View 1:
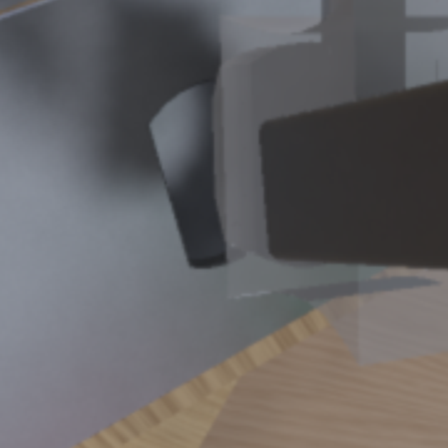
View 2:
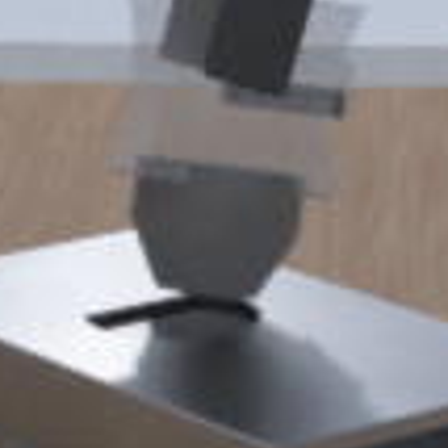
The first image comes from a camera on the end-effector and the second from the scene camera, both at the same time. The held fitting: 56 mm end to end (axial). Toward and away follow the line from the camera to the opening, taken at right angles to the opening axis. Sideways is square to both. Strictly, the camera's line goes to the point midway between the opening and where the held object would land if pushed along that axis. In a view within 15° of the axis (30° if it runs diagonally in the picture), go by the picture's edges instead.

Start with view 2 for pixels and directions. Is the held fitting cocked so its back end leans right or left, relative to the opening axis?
right
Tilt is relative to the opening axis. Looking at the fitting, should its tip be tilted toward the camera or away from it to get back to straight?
away
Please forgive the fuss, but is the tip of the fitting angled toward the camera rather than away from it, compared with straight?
Yes
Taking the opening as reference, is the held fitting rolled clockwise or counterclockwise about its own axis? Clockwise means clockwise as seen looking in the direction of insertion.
clockwise
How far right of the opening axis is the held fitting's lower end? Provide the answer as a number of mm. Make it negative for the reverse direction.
6.0
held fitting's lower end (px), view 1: (244, 147)
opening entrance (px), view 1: (219, 175)
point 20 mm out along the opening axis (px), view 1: (285, 208)
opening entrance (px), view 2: (173, 314)
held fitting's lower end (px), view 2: (205, 292)
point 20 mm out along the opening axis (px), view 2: (172, 210)
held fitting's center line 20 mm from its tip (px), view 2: (219, 185)
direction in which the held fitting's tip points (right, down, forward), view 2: [-0.13, 0.98, 0.14]
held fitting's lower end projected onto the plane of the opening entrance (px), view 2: (205, 314)
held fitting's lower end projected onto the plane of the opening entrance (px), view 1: (231, 141)
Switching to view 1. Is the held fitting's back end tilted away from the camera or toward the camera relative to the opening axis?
toward
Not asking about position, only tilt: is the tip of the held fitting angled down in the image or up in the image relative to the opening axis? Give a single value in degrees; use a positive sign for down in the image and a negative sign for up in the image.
6
